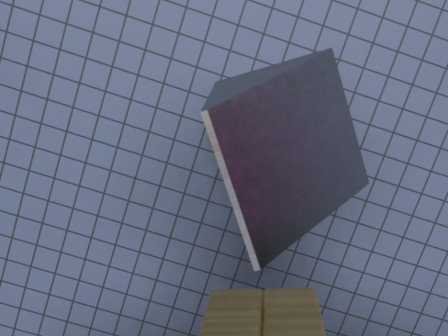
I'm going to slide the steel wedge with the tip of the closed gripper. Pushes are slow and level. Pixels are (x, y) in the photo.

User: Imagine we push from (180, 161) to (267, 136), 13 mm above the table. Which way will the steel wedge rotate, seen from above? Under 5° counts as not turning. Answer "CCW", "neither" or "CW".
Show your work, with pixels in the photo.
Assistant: In the photo, it goes mostly right.
The center of mass is at (277, 150).
The push's line passes above the center of mass.
Pushing right, above the center of mass, turns it clockwise.
Answer: CW
